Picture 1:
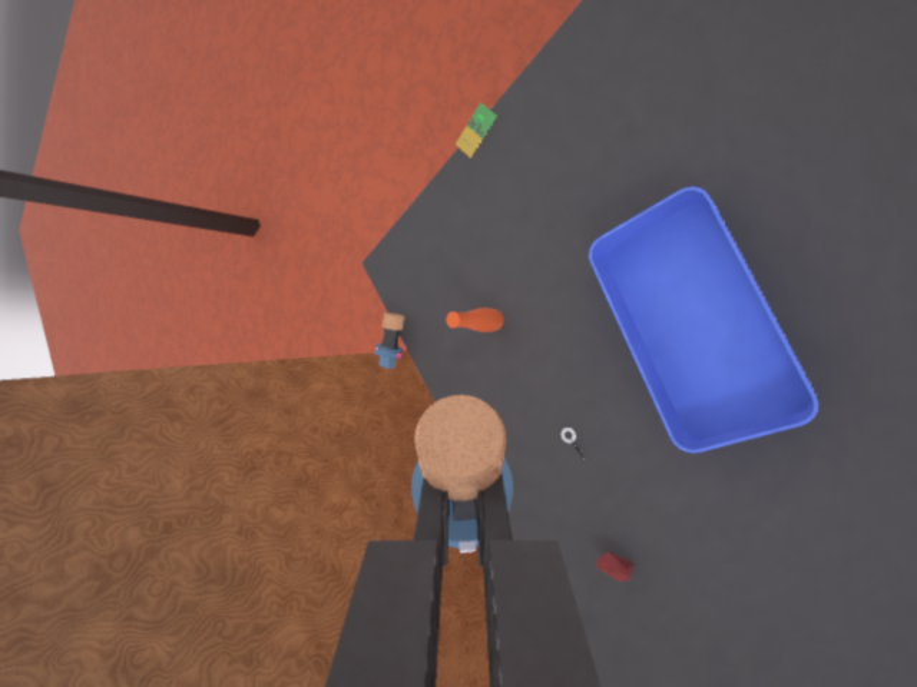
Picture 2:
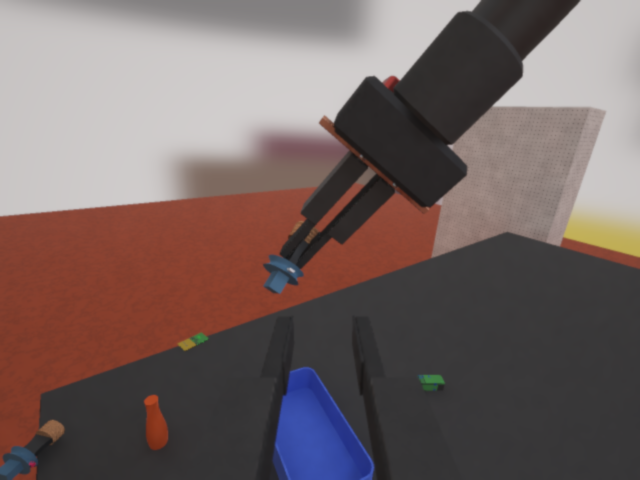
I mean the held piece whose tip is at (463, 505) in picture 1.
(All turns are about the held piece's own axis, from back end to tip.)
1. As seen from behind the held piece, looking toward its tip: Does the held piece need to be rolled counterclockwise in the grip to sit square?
no
